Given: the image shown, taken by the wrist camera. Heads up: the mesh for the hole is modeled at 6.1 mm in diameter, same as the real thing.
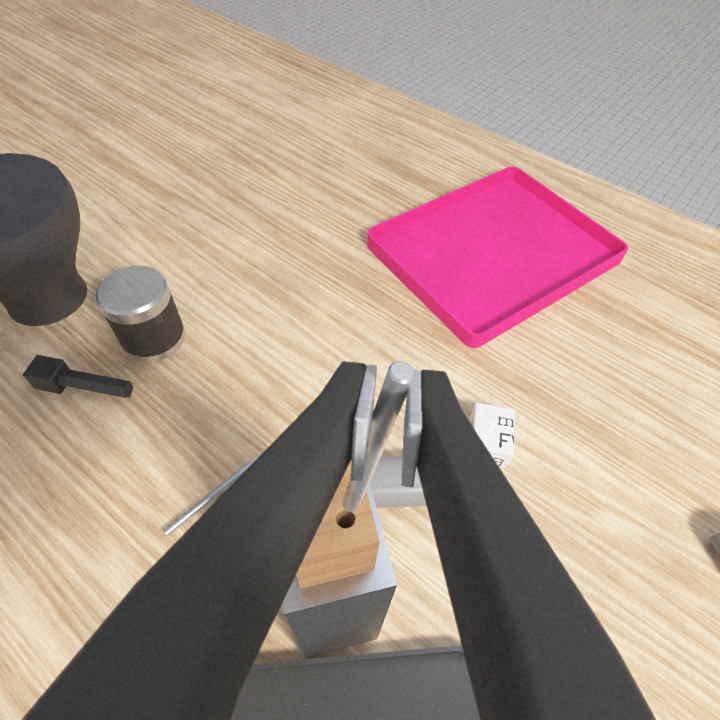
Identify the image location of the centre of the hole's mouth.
(345, 518)
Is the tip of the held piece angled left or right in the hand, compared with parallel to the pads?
Left
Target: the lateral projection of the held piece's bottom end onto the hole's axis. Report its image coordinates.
(345, 501)
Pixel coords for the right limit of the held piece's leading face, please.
(358, 504)
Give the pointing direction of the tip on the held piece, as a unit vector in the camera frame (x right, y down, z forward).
[-0.16, 0.59, 0.79]
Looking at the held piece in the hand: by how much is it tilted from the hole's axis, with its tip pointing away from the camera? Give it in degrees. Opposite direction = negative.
-1
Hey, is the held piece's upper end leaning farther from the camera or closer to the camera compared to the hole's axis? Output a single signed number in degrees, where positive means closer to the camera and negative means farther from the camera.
-1
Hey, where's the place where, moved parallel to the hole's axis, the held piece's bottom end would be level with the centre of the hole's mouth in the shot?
(350, 520)
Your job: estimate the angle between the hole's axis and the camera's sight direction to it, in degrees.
19°
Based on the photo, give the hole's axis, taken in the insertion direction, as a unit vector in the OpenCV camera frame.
[-0.03, 0.58, 0.81]
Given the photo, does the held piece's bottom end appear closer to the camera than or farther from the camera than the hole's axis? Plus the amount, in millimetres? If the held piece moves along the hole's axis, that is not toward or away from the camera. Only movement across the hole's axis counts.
Closer, 0.6 mm
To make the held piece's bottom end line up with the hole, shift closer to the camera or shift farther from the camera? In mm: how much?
Farther, 0.6 mm
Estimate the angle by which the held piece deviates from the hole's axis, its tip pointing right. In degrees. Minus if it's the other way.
-8
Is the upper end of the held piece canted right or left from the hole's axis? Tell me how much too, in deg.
Right, 8°
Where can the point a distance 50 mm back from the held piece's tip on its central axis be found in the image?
(384, 417)
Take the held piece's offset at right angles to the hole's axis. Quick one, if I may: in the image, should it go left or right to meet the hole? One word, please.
left
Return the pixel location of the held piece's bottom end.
(350, 503)
